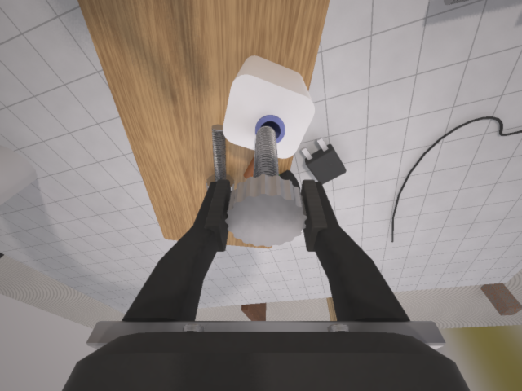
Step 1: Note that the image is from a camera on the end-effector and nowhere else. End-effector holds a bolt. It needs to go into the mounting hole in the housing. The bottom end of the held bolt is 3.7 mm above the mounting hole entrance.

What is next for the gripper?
Shift the bolt 3 mm right and 2 mm closer to the camera. Then guide it straight in.
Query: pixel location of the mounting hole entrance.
(270, 131)
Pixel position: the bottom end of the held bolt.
(266, 135)
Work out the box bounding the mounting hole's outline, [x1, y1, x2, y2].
[259, 121, 280, 141]
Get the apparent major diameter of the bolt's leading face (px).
18
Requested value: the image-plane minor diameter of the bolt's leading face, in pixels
17
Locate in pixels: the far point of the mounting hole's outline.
(269, 141)
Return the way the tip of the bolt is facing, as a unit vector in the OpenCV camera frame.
[0.00, -0.68, 0.73]
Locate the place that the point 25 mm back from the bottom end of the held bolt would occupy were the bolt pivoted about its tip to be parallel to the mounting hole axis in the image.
(265, 150)
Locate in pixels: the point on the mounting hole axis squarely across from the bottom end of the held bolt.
(270, 133)
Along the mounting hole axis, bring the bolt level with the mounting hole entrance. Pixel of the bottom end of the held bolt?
(266, 133)
